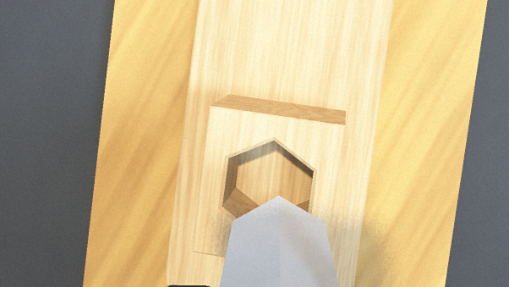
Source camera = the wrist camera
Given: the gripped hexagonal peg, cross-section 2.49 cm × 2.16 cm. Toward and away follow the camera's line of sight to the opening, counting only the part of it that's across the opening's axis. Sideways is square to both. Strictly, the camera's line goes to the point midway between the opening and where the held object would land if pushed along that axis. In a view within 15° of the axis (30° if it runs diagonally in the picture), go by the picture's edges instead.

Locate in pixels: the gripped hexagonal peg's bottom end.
[278, 247]

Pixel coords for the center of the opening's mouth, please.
[267, 190]

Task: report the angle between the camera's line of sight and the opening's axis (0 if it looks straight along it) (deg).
15 degrees

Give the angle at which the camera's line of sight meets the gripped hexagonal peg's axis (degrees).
19 degrees

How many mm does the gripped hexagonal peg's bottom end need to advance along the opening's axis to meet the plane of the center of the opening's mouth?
24.1 mm

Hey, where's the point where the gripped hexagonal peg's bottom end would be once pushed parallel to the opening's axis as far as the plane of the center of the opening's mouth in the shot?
[287, 218]

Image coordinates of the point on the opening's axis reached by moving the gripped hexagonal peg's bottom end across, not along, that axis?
[255, 214]

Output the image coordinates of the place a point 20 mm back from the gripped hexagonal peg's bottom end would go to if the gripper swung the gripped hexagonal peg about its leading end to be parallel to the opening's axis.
[268, 278]

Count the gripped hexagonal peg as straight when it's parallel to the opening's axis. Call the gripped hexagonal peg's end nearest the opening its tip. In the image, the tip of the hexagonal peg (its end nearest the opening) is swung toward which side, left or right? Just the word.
left

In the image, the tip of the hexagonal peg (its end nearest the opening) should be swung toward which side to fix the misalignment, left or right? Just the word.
right

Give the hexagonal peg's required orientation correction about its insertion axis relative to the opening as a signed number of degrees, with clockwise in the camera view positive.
7°

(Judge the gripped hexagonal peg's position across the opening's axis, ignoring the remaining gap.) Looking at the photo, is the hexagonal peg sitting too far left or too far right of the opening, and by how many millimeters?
Too far right, 7.9 mm

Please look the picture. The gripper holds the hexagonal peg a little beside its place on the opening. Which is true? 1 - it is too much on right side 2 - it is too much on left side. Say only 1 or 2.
1

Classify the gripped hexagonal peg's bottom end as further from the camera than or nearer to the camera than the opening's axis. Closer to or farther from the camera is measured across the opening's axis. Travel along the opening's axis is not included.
Further

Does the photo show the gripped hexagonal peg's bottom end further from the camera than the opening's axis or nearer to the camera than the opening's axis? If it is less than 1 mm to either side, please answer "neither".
Further
